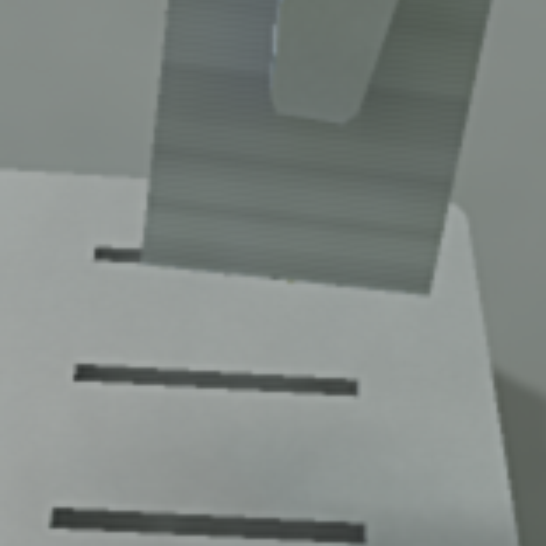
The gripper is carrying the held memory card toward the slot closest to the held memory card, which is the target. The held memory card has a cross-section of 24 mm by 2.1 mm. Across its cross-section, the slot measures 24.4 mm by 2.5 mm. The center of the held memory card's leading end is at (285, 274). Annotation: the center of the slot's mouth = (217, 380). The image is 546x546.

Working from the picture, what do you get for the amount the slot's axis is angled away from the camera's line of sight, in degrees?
54

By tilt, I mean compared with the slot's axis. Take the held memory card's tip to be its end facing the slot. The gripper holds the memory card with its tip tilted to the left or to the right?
The tip is tilted to the left.

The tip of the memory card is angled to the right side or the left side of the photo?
It is angled to the left side.

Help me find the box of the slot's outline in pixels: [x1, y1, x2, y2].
[73, 363, 358, 396]

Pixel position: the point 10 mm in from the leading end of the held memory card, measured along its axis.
(302, 172)

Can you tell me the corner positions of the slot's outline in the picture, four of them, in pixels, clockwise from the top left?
(76, 363), (358, 379), (358, 396), (73, 380)

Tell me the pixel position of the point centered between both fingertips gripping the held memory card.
(309, 85)

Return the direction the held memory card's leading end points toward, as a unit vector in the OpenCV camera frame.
[-0.14, 0.83, 0.53]

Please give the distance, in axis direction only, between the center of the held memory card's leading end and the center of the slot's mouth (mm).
11.4

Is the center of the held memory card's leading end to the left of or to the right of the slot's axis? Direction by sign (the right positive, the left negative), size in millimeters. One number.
5.1

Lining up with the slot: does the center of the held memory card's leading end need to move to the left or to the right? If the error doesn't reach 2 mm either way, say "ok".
Left

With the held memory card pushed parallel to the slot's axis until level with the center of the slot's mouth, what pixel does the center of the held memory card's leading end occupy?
(276, 385)

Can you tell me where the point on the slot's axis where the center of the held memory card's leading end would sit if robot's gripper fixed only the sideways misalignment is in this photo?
(224, 269)

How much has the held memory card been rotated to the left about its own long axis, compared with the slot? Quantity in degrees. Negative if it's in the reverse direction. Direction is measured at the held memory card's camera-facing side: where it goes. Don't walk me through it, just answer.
0

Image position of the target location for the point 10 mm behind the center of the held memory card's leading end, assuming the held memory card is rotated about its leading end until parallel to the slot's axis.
(294, 170)

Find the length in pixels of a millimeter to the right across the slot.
11.7
